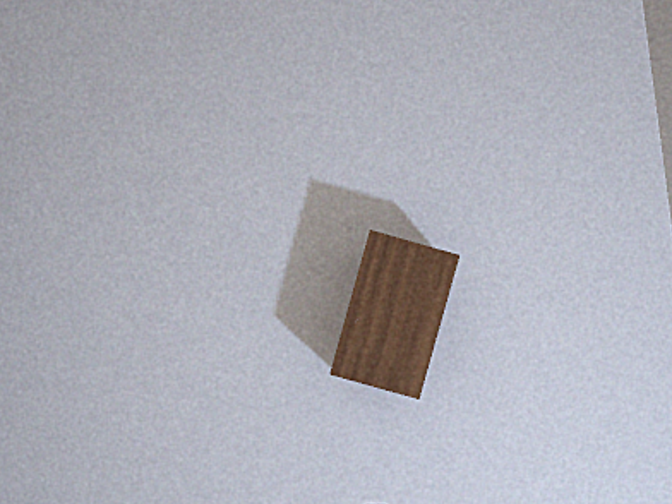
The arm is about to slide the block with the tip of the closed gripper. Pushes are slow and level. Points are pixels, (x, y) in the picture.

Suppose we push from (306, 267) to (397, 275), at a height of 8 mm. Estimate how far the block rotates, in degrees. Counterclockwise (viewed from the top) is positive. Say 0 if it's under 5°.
-31

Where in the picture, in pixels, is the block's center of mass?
(393, 317)

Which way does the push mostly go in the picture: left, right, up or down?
right
